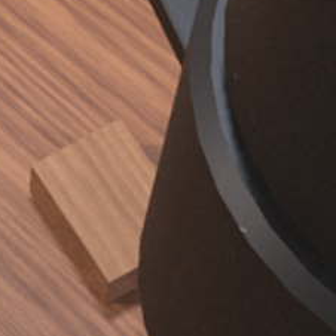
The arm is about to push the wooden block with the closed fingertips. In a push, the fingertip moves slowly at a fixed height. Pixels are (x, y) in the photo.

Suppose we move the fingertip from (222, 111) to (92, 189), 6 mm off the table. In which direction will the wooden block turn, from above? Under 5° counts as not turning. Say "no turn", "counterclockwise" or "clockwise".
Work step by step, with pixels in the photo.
In the photo, it goes mostly left.
The center of mass is at (112, 211).
The push's line passes above the center of mass.
Pushing left, above the center of mass, turns it counterclockwise.
Answer: counterclockwise
